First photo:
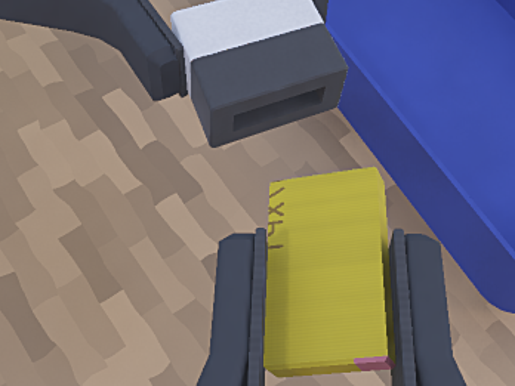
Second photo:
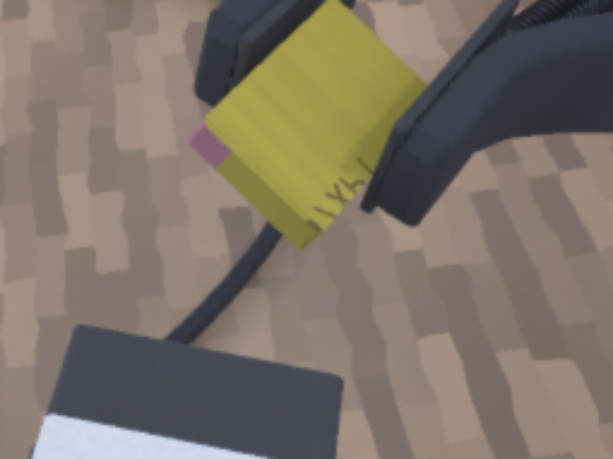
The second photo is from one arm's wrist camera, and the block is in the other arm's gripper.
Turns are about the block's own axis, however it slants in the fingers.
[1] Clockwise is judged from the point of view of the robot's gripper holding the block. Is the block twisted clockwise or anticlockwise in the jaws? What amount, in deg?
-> anticlockwise, 18 degrees
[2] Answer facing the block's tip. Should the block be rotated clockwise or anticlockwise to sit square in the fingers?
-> anticlockwise
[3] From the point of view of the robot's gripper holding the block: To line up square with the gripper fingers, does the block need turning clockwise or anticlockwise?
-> clockwise
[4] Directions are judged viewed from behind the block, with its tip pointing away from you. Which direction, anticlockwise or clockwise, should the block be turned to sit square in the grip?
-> clockwise
